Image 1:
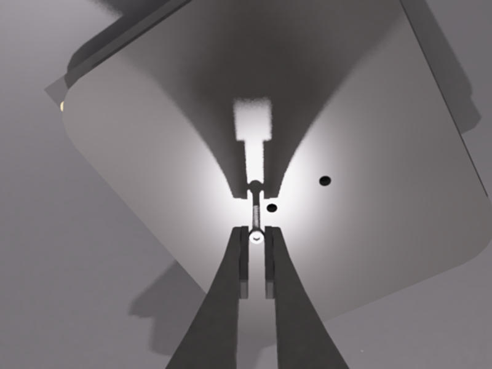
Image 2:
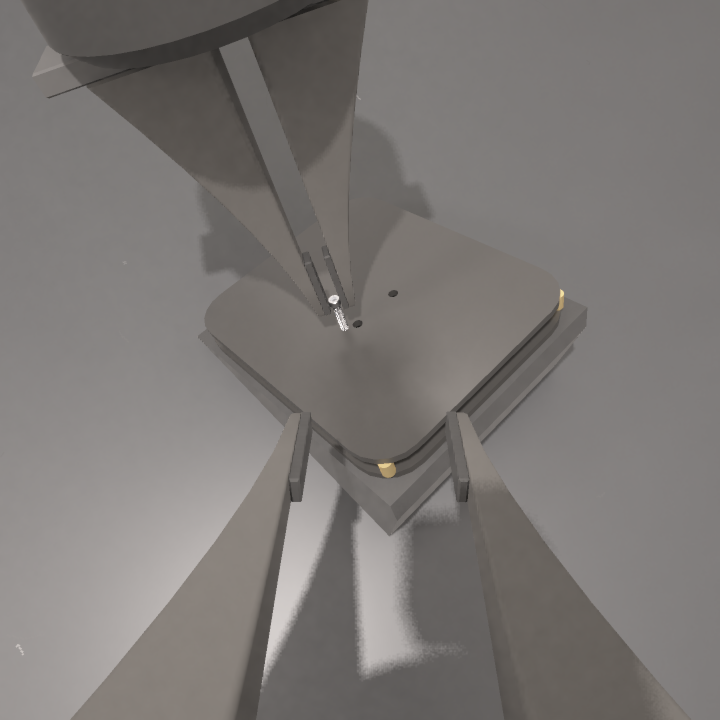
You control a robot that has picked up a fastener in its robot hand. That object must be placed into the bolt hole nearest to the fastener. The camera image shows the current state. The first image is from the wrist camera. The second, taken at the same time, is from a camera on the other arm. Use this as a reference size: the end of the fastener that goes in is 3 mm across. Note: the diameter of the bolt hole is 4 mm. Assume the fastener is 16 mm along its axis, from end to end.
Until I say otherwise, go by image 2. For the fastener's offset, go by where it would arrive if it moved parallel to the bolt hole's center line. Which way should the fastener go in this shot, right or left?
It should go right.
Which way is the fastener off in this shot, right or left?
It's off to the left.
